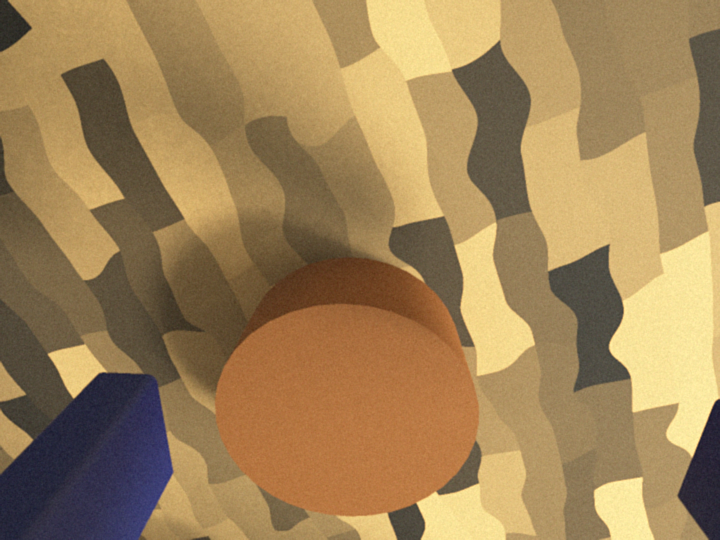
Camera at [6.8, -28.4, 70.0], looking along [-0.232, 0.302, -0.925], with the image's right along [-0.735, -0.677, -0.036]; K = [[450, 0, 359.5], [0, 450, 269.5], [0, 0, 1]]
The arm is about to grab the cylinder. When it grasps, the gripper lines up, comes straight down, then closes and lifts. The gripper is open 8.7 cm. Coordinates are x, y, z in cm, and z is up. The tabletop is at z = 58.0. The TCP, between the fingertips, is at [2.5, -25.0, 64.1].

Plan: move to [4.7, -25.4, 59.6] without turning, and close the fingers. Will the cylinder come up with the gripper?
No.

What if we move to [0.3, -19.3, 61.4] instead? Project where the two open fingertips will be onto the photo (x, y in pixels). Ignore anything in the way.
[158, 522] and [480, 538]

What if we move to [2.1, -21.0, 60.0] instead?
[162, 412] and [472, 425]

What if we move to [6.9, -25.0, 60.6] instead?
[64, 201] and [469, 213]

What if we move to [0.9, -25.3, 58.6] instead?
[301, 316] and [608, 327]
